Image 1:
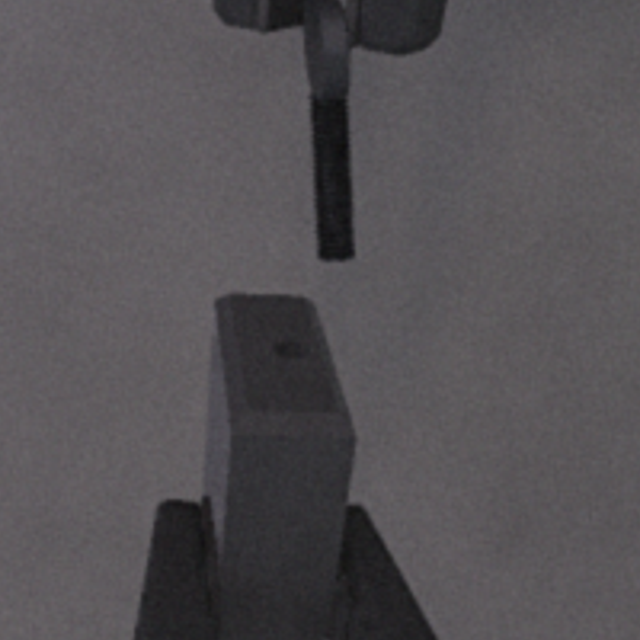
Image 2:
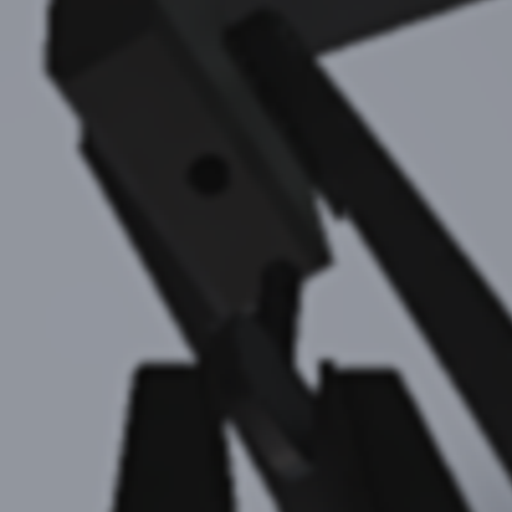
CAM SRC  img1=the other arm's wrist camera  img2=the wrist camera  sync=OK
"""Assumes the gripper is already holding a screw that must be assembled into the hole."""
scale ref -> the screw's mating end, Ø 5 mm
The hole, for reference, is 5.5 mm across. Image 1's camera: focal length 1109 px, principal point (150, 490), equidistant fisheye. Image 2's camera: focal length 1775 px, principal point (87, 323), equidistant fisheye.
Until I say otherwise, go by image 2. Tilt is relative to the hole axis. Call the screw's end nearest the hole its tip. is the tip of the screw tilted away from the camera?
yes
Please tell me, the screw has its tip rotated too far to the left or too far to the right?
Too far to the right.
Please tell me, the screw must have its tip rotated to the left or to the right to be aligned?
To the left.
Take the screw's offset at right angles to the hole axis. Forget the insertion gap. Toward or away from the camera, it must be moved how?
Toward the camera
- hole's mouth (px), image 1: (291, 349)
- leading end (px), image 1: (335, 257)
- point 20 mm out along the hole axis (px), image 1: (304, 212)
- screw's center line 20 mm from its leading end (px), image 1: (328, 98)
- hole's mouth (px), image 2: (209, 175)
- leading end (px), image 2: (282, 278)
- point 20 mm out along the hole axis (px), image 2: (221, 248)
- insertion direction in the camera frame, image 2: [0.00, -0.47, 0.88]
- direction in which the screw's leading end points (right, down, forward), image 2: [0.15, -0.46, 0.88]
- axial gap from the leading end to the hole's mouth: 17.2 mm
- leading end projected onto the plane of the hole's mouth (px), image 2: (268, 213)
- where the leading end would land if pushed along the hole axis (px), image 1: (322, 378)
